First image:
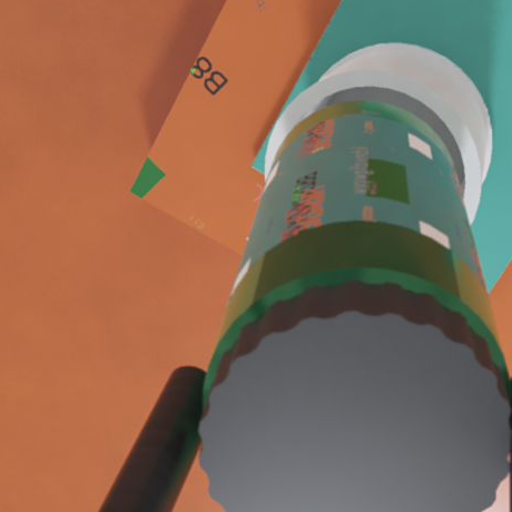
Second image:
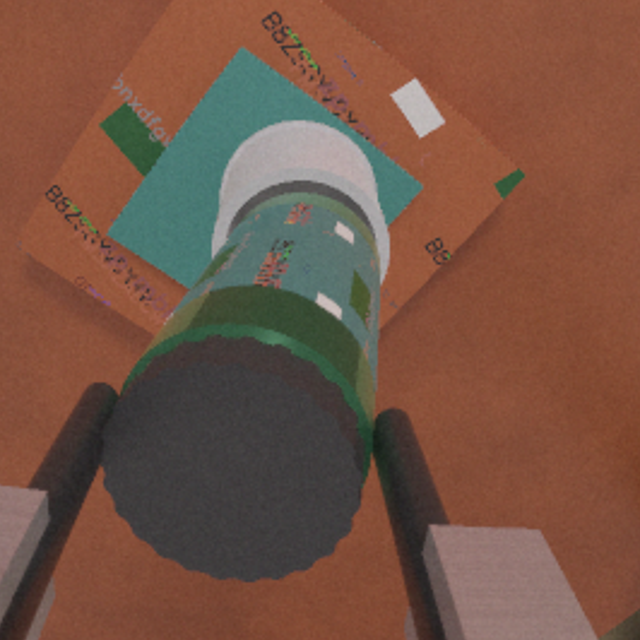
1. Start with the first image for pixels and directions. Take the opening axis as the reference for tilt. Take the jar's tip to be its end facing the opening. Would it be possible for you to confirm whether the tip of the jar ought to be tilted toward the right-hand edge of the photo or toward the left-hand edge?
It ought to be tilted toward the right-hand edge.

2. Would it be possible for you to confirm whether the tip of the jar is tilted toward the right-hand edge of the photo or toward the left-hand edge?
It is tilted toward the left-hand edge.

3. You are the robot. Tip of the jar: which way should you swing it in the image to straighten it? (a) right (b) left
a

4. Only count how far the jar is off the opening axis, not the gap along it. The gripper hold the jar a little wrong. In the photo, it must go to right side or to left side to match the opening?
Right side

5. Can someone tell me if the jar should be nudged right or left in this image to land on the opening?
It should be nudged right.

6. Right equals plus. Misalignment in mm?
-0.7 mm

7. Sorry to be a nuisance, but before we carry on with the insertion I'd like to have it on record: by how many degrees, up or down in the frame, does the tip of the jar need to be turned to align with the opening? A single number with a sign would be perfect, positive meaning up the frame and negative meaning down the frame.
-5°

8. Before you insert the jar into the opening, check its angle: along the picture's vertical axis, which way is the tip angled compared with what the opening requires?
Up
